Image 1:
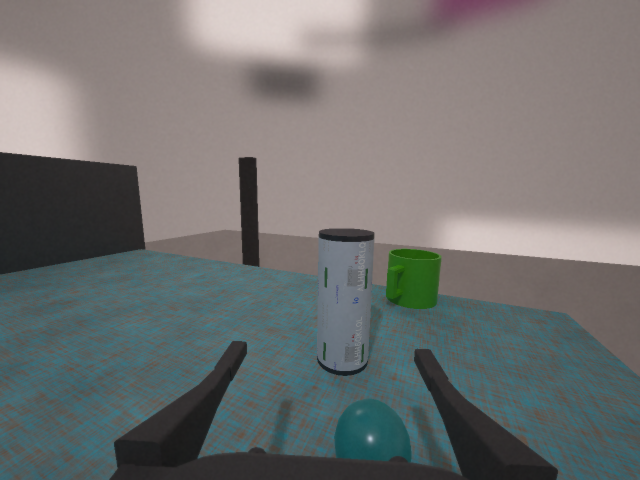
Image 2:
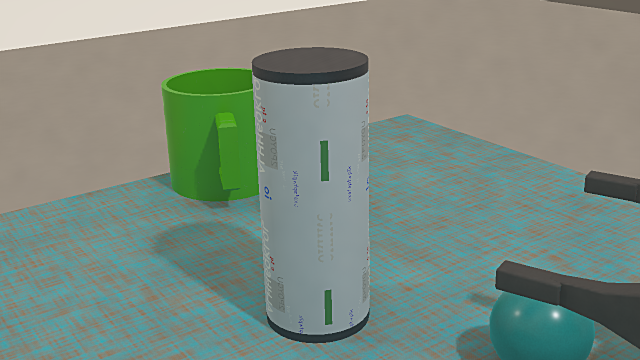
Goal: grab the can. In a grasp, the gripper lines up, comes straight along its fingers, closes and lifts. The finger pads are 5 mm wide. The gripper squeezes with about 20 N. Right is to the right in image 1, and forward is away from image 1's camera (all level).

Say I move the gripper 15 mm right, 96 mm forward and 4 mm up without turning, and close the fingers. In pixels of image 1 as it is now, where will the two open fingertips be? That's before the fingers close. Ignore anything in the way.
[292, 281] and [391, 284]

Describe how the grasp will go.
It slips out as the fingers close.
